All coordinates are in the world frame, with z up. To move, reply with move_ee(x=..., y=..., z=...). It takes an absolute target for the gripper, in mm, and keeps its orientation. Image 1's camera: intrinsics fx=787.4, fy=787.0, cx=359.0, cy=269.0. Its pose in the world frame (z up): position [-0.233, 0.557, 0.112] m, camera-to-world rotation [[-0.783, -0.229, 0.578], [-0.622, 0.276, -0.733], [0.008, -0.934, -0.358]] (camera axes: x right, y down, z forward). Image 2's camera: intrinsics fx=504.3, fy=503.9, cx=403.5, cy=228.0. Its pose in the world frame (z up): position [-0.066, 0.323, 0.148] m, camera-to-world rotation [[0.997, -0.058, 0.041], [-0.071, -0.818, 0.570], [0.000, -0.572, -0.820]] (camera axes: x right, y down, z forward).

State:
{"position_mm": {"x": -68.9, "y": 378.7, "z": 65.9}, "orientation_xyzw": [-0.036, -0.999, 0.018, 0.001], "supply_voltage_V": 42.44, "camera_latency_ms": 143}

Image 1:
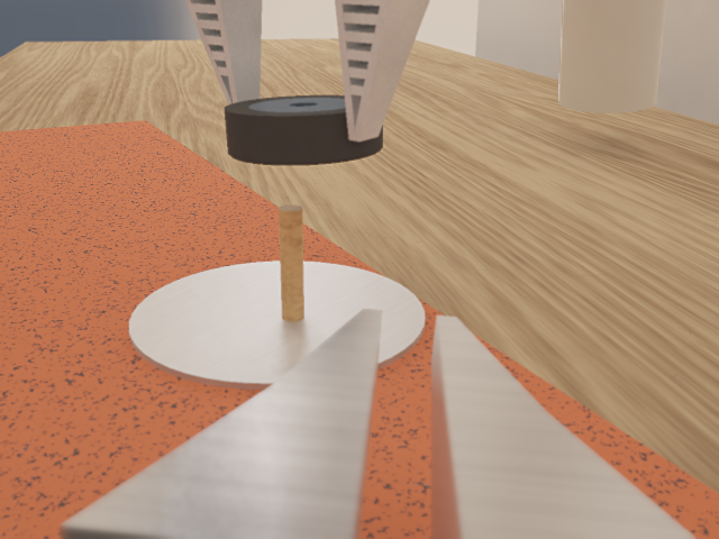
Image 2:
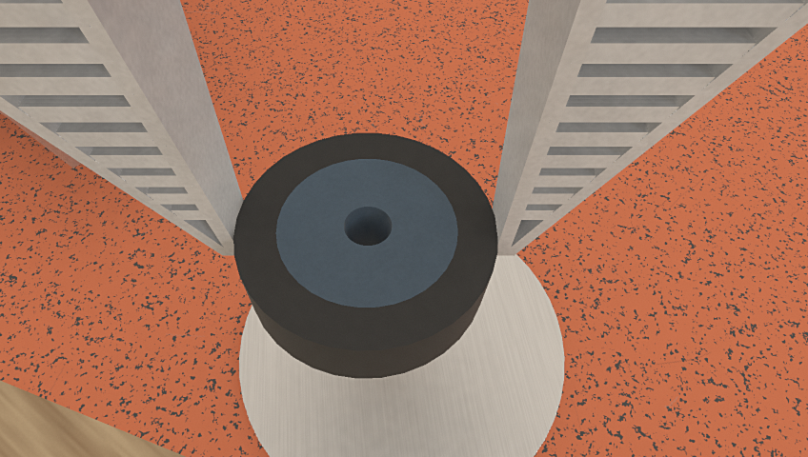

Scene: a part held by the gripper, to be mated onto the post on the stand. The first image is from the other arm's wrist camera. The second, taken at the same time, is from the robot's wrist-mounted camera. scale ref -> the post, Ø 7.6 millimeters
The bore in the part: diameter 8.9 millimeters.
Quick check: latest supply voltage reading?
42.44 V
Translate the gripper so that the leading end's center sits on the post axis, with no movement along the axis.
move_ee(x=-68.4, y=385.7, z=65.9)
